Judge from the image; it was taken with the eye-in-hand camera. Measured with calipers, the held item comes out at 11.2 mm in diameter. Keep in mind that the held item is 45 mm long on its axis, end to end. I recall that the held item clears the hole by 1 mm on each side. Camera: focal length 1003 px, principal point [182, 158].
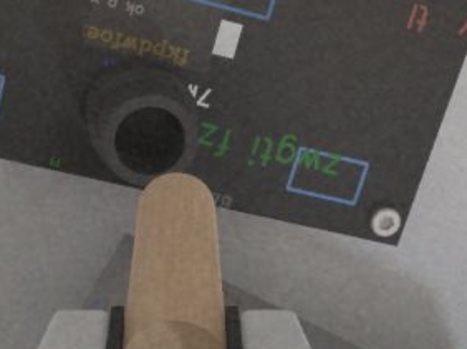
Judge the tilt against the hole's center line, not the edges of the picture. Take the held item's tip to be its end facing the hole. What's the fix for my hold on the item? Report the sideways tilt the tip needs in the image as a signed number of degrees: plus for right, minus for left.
-7°
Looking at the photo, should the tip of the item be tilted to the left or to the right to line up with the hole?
To the left.
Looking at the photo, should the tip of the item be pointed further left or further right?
It should be pointed further left.
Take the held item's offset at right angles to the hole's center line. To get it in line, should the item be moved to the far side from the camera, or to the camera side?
To the far side from the camera, 1.9 mm.
